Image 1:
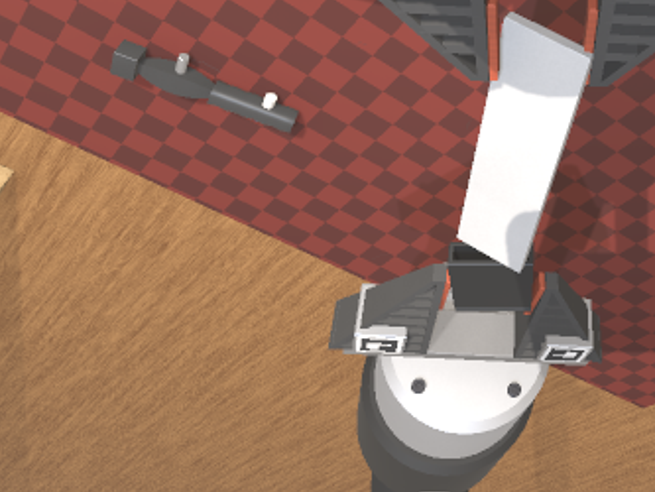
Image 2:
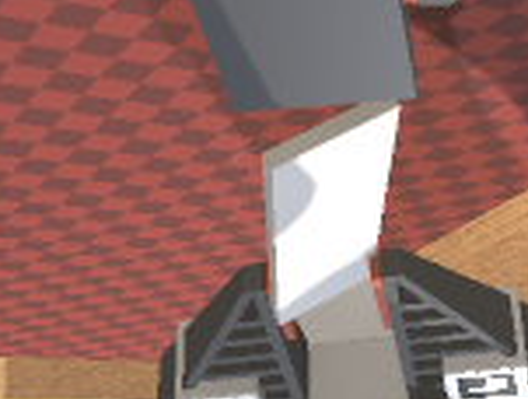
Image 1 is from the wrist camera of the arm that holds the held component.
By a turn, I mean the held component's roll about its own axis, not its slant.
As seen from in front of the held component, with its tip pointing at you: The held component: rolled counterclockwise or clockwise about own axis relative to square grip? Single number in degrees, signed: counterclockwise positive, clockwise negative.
26
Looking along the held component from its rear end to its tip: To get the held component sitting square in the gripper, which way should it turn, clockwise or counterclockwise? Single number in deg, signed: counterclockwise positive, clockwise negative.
26
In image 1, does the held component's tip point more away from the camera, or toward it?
away
